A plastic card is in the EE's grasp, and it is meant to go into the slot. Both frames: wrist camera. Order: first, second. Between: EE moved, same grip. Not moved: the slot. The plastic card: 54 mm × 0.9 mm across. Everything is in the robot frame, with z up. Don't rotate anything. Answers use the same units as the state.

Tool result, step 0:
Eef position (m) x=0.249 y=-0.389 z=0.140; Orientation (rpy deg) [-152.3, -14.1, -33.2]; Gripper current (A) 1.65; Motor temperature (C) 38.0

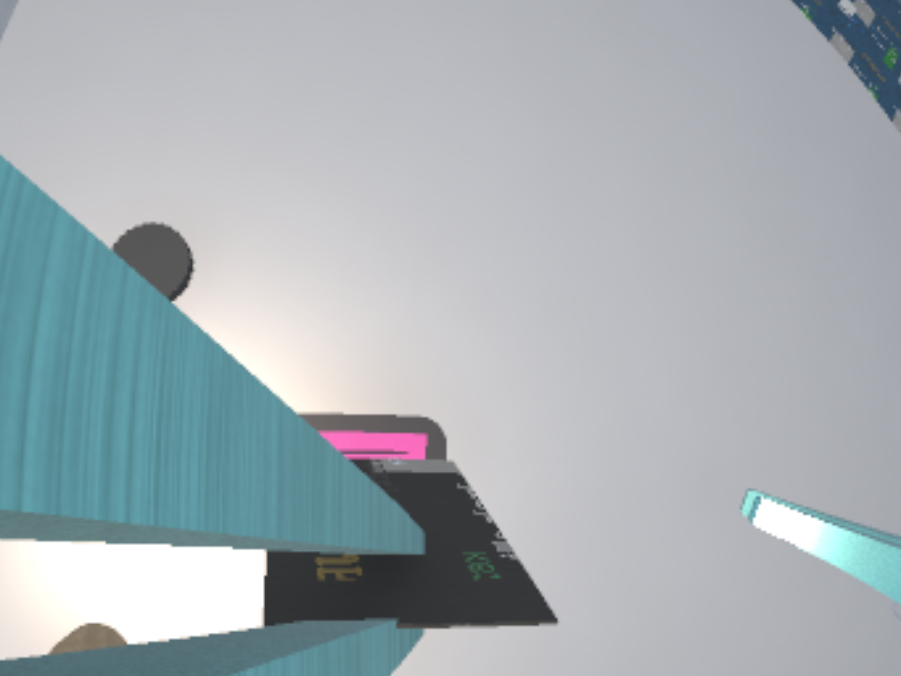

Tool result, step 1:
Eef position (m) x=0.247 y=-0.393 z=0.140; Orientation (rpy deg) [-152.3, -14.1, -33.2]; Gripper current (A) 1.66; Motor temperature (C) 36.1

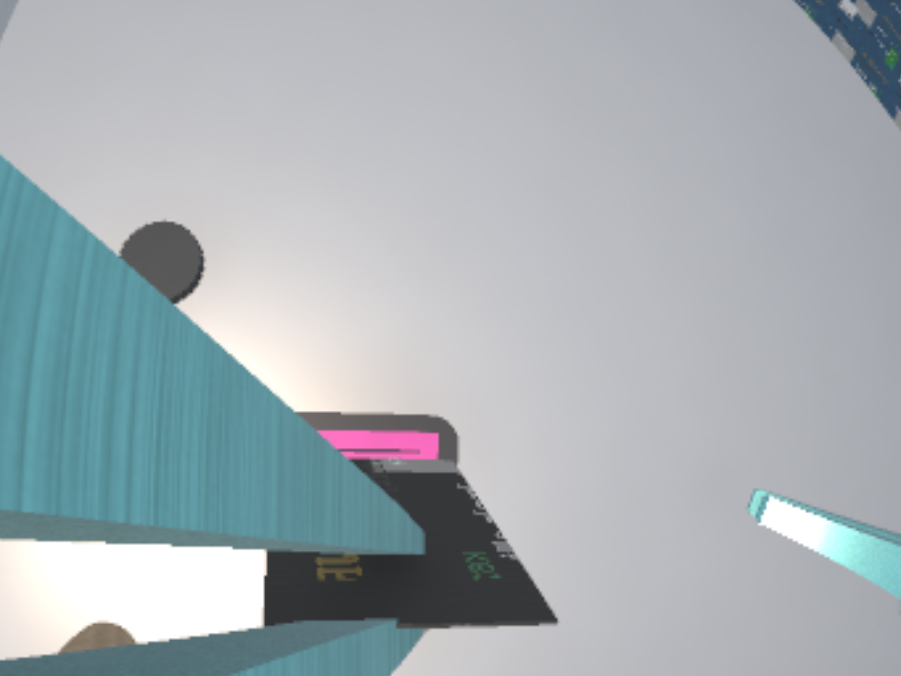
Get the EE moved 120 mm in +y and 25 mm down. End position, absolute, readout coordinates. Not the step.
x=0.247 y=-0.273 z=0.115
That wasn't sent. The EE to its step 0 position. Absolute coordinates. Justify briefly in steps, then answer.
Now at x=0.247 y=-0.393 z=0.140
Move by x=0.002 y=0.004 z=0.000
x: 0.247 + 0.002 = 0.249
y: -0.393 + 0.004 = -0.389
z: 0.140 + 0.000 = 0.140
Answer: x=0.249 y=-0.389 z=0.140
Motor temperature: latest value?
36.1 C
